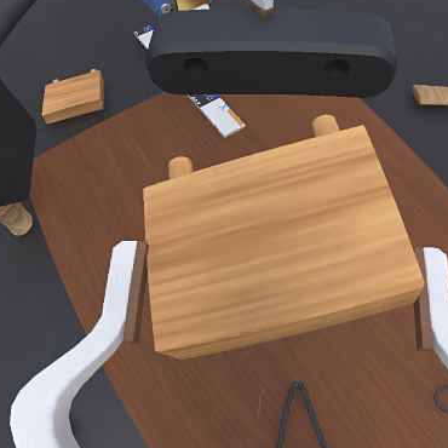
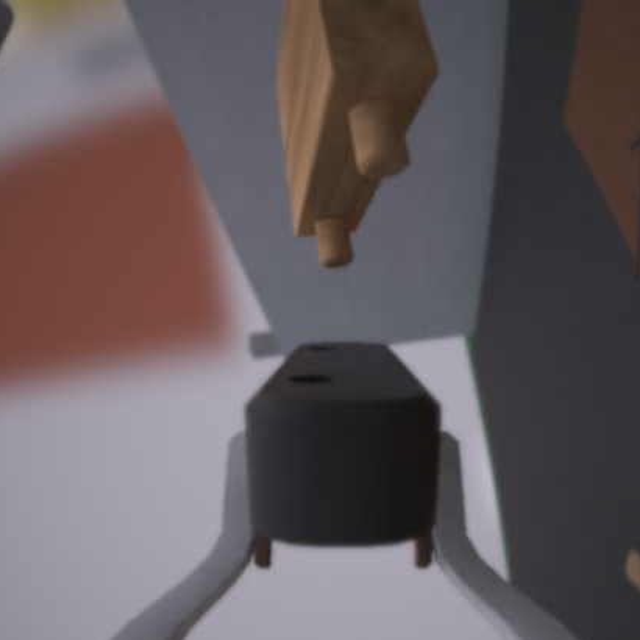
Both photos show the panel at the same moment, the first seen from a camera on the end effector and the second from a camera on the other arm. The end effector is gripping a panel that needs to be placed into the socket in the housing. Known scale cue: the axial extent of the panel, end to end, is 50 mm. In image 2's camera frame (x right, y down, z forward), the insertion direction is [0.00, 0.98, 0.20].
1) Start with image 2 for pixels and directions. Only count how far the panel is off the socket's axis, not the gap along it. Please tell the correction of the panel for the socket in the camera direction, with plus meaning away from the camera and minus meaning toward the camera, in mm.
+3 mm

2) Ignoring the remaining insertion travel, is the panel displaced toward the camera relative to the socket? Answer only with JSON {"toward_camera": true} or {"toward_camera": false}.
{"toward_camera": true}

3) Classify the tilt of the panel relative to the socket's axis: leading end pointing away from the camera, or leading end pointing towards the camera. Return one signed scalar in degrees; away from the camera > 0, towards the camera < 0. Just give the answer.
-13

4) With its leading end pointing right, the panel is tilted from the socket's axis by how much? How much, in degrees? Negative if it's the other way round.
+8

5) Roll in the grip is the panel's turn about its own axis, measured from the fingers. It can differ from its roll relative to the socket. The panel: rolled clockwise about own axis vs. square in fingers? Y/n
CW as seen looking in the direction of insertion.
no

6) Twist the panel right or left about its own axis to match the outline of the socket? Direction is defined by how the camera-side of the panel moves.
left

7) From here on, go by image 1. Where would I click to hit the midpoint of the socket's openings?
[266, 65]

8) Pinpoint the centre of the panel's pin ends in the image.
[250, 141]

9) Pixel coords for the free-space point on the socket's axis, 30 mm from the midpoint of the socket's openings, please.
[261, 158]

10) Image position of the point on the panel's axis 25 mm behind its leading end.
[268, 224]

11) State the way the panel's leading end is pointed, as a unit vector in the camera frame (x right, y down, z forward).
[-0.20, -0.87, 0.45]

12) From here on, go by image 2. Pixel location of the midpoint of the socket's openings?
[321, 360]

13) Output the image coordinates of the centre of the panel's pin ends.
[356, 226]

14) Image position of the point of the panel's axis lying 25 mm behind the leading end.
[334, 98]

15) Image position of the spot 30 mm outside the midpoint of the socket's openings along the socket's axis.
[321, 181]

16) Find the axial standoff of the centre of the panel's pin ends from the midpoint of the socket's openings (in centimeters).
2.2 cm

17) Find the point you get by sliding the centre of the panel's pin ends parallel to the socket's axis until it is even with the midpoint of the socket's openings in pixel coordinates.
[355, 363]

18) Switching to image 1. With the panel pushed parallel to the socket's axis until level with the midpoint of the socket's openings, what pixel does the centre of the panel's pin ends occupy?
[254, 78]

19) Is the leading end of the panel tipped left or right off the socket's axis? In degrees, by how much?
left, 12°
